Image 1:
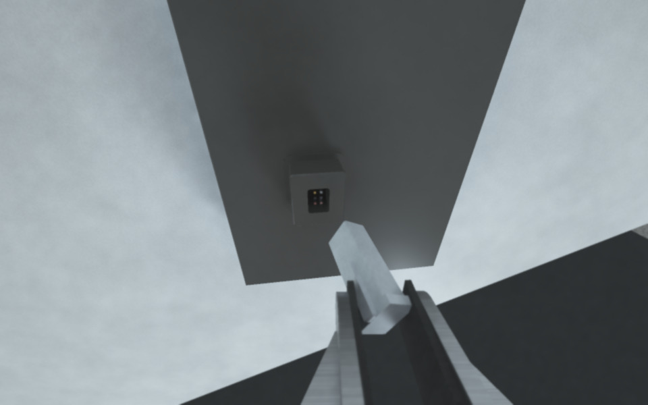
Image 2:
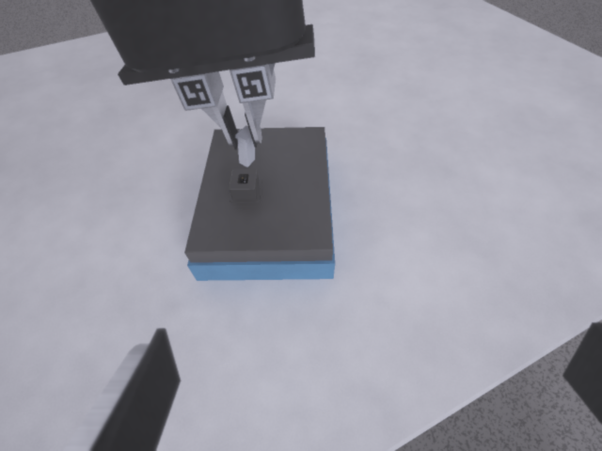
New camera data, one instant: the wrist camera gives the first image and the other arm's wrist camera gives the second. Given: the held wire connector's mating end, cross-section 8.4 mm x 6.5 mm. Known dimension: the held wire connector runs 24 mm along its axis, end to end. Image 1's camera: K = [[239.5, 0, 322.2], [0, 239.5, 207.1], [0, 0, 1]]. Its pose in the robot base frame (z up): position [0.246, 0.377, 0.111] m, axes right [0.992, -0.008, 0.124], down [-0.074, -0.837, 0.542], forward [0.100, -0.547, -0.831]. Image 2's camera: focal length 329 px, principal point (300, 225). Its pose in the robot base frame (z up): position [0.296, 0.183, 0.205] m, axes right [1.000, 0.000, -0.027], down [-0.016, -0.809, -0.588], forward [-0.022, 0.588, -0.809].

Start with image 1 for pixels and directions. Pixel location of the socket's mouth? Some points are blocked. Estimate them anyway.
(318, 201)
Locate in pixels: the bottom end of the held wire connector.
(345, 234)
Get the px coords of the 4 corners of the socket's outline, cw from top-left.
(307, 189), (329, 188), (329, 211), (308, 213)
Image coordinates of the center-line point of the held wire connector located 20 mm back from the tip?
(378, 302)
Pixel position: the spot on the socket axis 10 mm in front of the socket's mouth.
(322, 219)
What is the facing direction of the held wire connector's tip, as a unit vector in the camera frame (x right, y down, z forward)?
[-0.26, -0.60, 0.76]
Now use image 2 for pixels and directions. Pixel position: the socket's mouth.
(243, 178)
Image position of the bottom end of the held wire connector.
(247, 161)
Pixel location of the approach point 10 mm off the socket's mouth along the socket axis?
(240, 167)
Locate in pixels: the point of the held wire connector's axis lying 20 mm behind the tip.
(246, 137)
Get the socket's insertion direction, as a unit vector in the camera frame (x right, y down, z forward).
[0.03, 0.59, 0.81]
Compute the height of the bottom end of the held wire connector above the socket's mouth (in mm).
16.3 mm
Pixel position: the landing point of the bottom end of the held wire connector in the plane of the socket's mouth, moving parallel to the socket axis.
(251, 179)
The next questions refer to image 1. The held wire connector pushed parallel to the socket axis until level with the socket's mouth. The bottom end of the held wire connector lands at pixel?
(335, 201)
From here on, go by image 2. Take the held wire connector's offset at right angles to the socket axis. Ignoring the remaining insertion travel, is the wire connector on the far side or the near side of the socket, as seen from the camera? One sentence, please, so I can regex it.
It is on the near side.
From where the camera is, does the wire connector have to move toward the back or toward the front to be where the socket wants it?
back
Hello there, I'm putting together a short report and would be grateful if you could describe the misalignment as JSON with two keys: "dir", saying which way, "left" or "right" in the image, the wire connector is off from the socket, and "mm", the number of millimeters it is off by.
{"dir": "right", "mm": 4.9}
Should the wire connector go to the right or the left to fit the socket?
It should go to the left.
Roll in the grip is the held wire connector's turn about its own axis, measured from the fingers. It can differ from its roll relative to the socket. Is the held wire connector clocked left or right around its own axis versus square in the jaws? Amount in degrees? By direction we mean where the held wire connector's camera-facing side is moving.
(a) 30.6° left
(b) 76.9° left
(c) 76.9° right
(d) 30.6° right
a
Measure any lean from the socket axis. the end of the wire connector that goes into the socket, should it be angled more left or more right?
right
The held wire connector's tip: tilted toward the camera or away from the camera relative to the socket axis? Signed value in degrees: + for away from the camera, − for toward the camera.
7.0
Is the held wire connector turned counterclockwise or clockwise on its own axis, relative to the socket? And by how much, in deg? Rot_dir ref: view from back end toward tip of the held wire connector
clockwise, 29.3°
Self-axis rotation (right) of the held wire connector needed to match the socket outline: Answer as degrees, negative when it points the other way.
29.3
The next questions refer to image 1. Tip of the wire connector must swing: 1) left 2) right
2
